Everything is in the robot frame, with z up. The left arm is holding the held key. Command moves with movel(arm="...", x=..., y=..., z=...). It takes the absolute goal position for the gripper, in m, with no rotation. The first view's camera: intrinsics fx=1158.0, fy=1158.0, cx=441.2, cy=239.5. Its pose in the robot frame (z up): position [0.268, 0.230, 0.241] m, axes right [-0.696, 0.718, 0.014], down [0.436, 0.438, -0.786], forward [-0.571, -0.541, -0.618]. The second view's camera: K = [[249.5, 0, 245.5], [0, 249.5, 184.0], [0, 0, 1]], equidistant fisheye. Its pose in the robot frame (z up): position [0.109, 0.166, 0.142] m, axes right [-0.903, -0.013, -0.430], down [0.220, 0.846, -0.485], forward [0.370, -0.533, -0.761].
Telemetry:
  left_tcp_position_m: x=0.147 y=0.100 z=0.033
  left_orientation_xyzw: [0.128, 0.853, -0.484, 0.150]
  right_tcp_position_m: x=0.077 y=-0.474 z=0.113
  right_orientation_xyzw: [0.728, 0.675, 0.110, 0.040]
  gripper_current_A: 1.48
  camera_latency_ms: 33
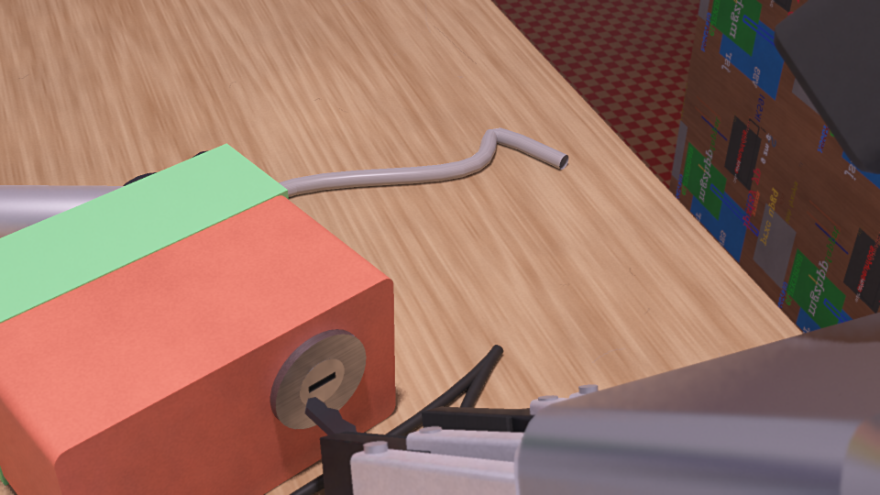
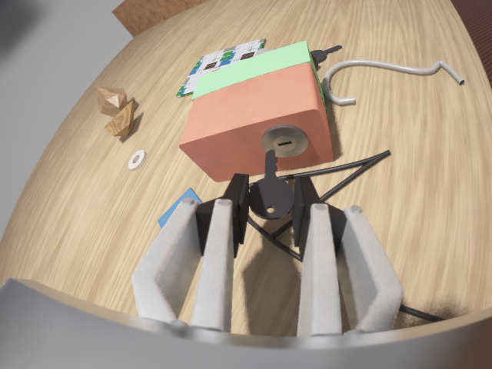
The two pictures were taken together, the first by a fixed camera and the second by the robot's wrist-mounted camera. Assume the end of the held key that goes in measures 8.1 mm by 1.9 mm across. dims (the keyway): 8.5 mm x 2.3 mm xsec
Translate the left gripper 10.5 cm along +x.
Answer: movel(arm="left", x=0.252, y=0.100, z=0.033)

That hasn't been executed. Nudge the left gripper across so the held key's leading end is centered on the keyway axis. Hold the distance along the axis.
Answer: movel(arm="left", x=0.140, y=0.101, z=0.031)
